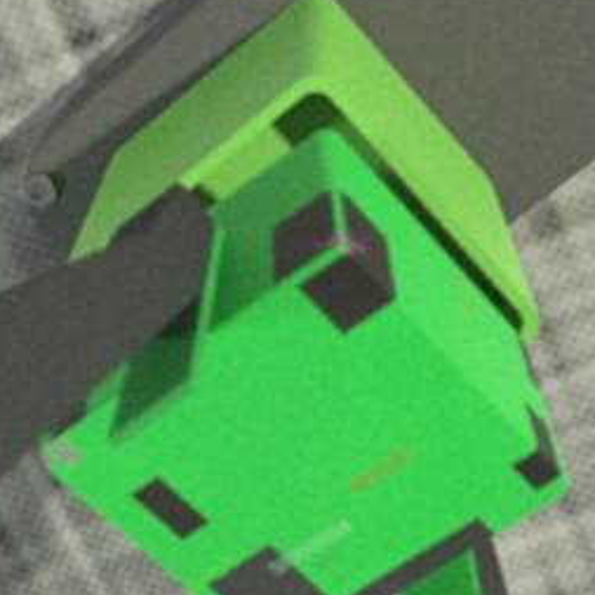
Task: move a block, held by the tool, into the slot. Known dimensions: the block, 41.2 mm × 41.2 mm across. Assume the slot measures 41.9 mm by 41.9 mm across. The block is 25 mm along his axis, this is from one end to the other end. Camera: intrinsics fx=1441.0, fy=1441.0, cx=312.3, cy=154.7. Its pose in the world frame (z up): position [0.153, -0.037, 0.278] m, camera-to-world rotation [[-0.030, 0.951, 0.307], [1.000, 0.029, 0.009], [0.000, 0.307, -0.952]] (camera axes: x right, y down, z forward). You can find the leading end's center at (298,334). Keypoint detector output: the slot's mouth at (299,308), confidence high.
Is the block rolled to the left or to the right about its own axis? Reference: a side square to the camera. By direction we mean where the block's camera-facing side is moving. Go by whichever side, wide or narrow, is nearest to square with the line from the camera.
left
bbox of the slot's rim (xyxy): [64, 82, 532, 513]
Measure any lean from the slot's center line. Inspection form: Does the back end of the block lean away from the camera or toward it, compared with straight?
The back end leans 11° away from the camera.
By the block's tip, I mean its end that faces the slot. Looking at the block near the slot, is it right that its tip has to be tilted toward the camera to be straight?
No
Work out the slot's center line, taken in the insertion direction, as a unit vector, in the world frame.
[0.00, 0.00, -1.00]
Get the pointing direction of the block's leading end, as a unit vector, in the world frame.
[-0.18, -0.06, -0.98]
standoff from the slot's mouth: 7.6 mm
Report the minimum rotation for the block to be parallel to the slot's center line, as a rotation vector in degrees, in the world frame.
[3, -10, 0]
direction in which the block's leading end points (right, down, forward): [-0.05, -0.48, 0.88]
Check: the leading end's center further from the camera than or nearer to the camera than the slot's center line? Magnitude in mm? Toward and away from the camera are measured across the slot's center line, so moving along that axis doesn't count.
0.0 mm
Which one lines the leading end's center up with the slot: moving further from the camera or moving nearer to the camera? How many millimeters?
0.0 mm
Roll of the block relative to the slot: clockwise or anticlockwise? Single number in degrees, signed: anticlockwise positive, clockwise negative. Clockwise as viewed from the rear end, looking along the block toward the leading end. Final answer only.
-2
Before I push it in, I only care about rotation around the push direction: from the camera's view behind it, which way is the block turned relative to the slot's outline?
Clockwise
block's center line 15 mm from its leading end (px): (304,412)
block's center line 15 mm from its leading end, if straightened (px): (297,391)
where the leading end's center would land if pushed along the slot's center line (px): (299,308)
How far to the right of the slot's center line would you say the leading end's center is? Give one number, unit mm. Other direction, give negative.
0.0
